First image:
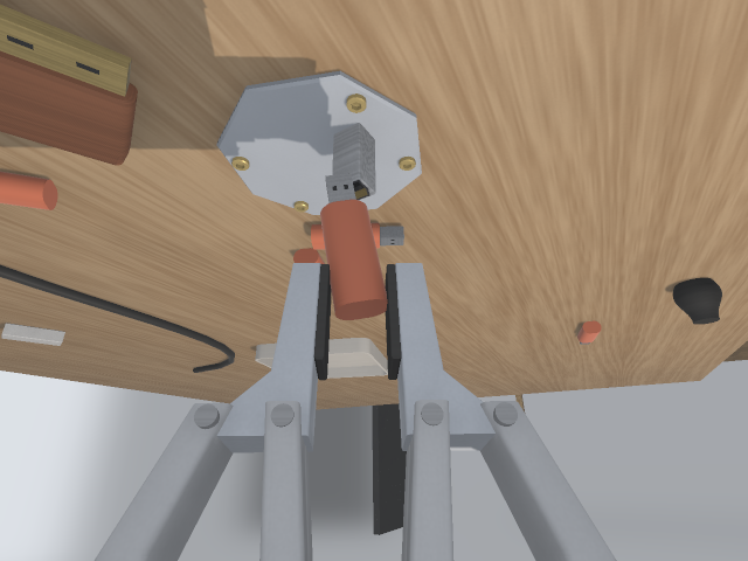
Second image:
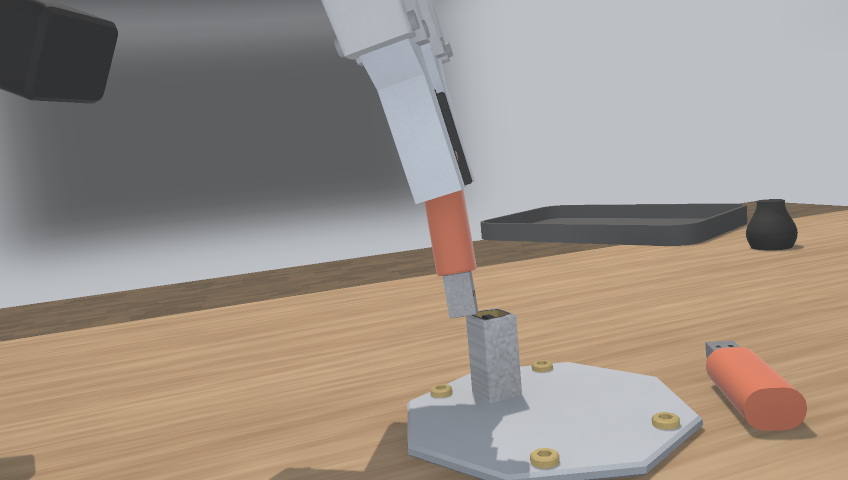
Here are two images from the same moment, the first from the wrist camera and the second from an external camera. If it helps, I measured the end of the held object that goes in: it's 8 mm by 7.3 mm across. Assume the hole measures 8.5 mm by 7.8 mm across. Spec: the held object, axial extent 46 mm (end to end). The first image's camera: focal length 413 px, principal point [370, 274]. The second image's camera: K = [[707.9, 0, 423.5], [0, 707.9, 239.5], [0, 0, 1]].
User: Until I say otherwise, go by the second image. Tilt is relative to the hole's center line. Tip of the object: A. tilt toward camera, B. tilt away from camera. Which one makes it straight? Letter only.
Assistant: B
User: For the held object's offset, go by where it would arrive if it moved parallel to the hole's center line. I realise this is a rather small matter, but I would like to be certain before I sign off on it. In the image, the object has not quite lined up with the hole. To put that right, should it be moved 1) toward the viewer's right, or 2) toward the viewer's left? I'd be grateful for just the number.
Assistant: 1
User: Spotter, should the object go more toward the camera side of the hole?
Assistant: No
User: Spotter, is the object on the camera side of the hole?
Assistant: Yes
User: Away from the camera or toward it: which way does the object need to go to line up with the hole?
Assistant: away
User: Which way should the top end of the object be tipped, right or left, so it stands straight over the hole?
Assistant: It should be tipped right.
